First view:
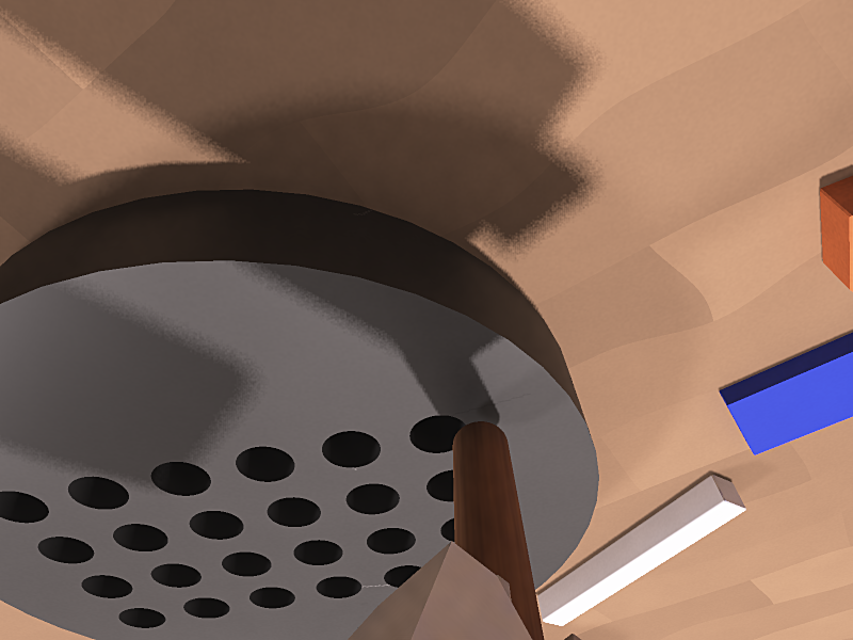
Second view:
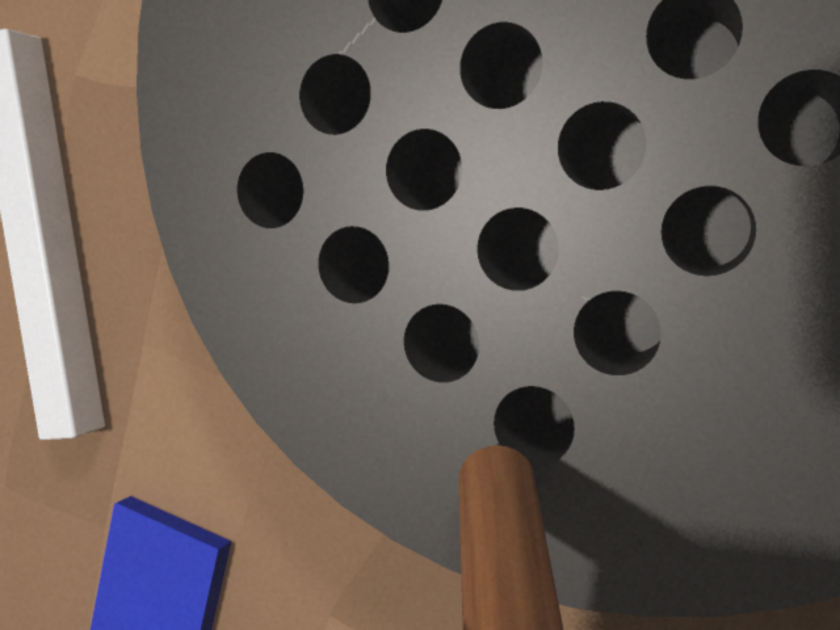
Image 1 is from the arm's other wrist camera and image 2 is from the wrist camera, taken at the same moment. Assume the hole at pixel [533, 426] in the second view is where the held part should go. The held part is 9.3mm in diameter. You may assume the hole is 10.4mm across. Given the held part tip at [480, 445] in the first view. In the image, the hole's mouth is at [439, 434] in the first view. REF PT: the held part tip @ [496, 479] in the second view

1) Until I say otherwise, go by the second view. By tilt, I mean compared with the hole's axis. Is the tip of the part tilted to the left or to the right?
The tip is tilted to the left.
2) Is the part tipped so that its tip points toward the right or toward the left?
Its tip points toward the left.
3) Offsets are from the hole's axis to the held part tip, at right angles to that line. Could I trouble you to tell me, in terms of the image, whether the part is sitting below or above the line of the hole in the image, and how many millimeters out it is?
Below, 6 mm
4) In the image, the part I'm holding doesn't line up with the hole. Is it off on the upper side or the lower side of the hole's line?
lower
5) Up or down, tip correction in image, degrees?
Down 12°
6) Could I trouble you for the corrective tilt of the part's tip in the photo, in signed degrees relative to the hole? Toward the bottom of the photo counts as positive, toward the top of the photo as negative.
+12°
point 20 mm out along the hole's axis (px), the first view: [449, 539]
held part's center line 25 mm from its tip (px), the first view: [490, 546]
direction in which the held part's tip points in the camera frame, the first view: [0.03, -0.33, 0.94]
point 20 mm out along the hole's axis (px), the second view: [493, 472]
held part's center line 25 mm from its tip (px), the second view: [511, 614]
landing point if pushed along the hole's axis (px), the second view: [504, 468]
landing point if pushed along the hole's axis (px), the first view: [476, 424]
